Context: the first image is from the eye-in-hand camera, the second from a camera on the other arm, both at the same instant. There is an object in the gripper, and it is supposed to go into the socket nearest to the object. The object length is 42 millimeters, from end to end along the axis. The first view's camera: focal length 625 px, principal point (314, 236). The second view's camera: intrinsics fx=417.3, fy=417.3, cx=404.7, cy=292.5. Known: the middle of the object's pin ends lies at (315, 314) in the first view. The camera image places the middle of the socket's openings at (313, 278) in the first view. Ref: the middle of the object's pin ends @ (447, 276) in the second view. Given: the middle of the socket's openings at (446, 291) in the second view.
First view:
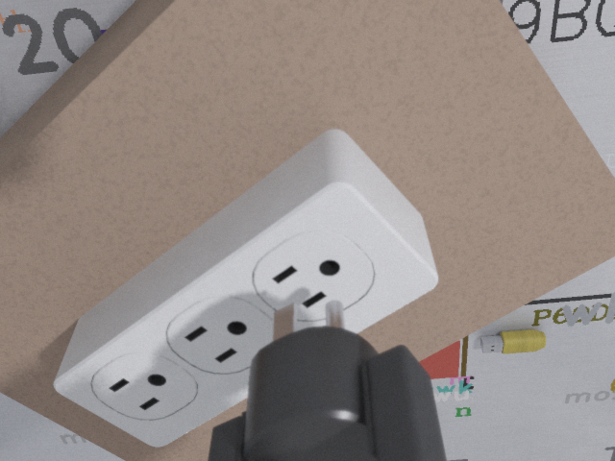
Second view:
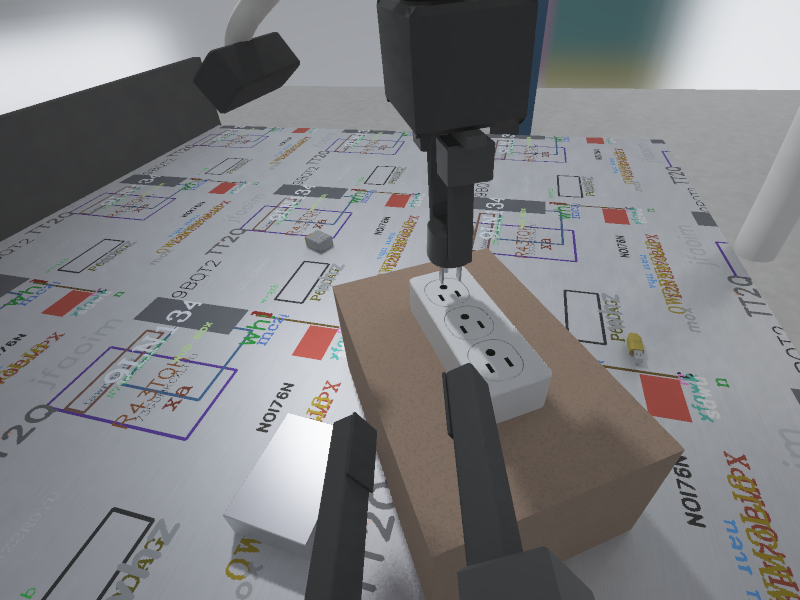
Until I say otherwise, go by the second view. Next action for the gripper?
Turn the object 7° counterclockwise, as seen from its back end. Then push it straight in.
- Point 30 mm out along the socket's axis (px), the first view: (315, 359)
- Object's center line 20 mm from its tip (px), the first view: (317, 375)
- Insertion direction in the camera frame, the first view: [-0.02, -0.61, 0.79]
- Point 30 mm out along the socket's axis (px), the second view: (447, 257)
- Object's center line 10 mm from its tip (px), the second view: (448, 265)
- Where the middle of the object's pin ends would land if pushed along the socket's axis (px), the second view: (447, 291)
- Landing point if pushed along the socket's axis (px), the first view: (314, 279)
